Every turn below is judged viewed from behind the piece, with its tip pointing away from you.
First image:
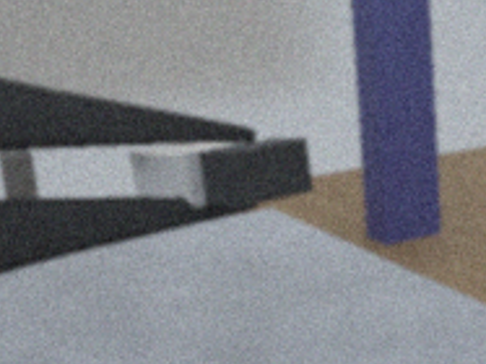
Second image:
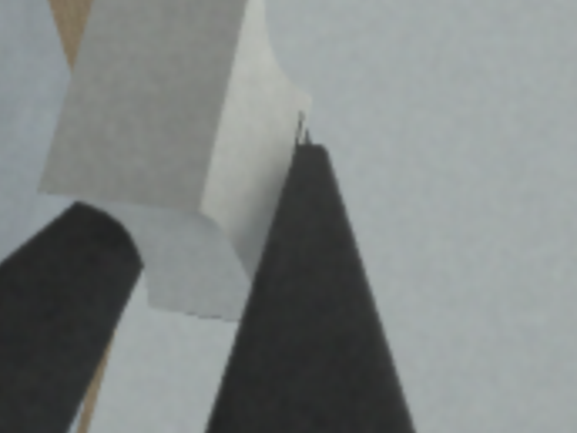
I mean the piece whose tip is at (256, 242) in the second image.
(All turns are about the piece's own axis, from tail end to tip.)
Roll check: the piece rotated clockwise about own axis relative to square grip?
yes

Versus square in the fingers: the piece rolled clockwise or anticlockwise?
clockwise
